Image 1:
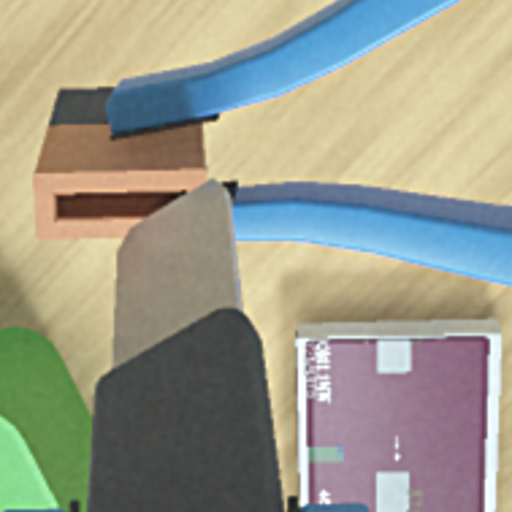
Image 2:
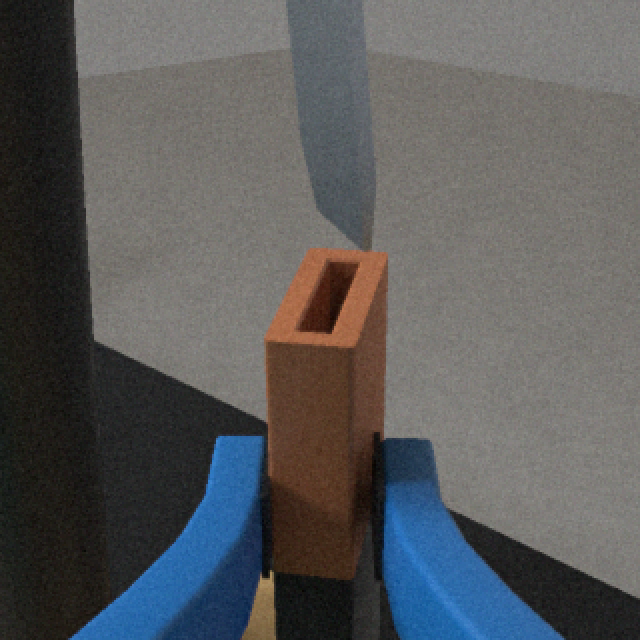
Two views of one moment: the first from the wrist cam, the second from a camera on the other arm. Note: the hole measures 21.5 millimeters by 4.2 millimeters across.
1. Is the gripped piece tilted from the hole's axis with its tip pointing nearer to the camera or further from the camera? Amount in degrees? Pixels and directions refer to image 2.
0°
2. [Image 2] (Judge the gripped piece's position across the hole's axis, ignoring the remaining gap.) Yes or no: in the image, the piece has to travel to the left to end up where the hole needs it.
Yes
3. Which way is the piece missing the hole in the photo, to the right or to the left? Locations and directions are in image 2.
It's missing it to the right.
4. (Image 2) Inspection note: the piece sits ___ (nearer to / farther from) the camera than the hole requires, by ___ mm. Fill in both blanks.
Nearer to, 8.9 mm
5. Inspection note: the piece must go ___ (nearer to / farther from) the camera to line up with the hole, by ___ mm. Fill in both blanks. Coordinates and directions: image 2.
Farther from, 8.9 mm
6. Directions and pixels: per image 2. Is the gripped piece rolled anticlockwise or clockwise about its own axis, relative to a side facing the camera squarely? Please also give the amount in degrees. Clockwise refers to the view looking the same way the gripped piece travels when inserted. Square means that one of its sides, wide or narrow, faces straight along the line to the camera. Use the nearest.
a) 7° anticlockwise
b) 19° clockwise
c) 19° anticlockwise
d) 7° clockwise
c
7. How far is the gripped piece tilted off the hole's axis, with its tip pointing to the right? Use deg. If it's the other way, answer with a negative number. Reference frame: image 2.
+5
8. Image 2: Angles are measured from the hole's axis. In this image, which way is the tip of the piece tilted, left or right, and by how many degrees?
Right, 5 degrees
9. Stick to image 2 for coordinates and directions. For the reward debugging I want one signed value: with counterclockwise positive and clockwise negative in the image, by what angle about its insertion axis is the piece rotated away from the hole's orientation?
31°
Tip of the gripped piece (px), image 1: (172, 205)
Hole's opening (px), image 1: (120, 205)
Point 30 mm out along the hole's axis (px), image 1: (115, 260)
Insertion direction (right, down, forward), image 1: [0.02, -0.45, 0.89]
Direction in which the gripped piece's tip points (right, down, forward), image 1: [0.01, -0.53, 0.85]
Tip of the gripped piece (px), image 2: (343, 229)
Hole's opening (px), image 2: (330, 293)
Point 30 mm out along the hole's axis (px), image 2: (329, 51)
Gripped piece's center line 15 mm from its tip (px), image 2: (330, 99)
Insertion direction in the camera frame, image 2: [0.01, 0.84, 0.55]
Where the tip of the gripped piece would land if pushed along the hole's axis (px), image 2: (342, 324)
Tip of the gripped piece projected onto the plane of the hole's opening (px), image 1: (172, 184)
